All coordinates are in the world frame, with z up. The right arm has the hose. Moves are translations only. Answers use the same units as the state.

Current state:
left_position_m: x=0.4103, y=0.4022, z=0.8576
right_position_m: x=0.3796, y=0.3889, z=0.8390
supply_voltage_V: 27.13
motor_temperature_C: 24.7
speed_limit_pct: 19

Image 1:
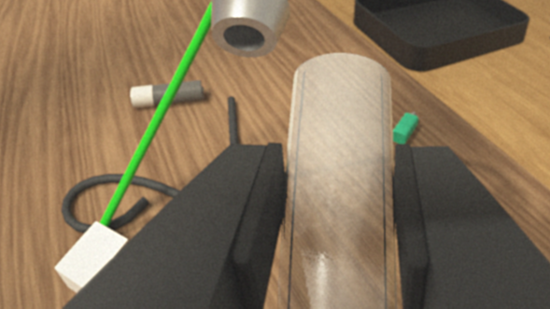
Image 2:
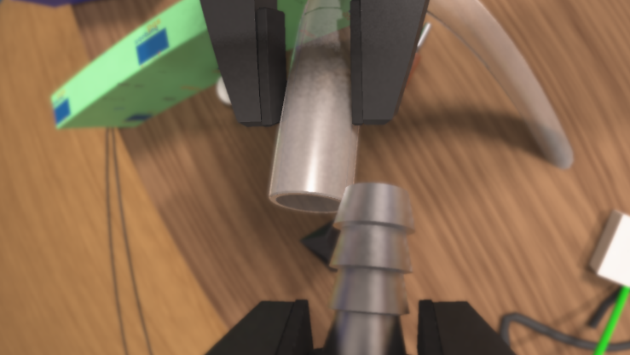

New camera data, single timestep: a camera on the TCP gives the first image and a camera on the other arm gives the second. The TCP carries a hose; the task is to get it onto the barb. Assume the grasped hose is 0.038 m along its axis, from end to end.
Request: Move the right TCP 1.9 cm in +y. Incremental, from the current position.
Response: x=0.0000, y=0.0190, z=0.0000
